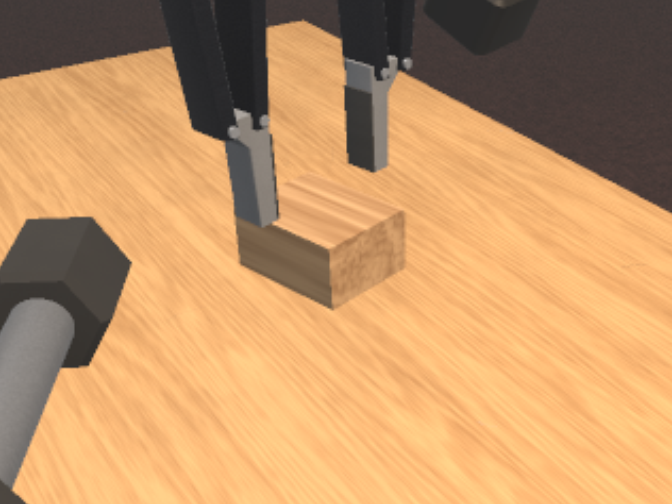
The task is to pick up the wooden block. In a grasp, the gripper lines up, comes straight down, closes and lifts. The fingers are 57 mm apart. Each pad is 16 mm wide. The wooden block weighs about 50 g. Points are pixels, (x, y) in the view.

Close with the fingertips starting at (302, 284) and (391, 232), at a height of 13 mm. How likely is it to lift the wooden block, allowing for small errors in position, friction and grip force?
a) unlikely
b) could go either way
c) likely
c
